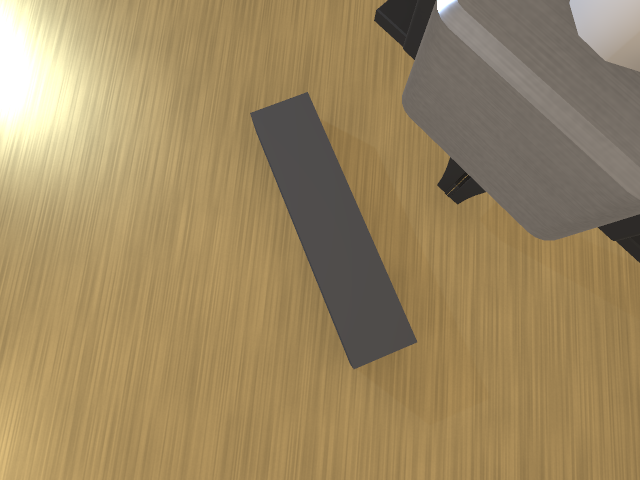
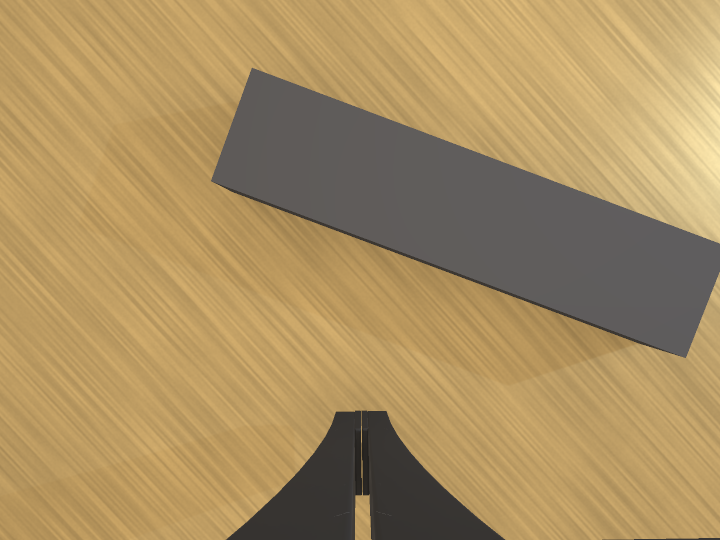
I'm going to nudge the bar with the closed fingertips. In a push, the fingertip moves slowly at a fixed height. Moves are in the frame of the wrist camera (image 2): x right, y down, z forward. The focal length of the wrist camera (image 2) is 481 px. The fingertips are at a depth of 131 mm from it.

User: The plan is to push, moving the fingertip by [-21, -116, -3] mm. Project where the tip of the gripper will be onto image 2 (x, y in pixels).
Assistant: [283, 7]

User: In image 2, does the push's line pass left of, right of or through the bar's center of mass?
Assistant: Left of it

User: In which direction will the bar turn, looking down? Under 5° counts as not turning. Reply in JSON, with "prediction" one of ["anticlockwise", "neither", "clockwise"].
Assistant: {"prediction": "clockwise"}
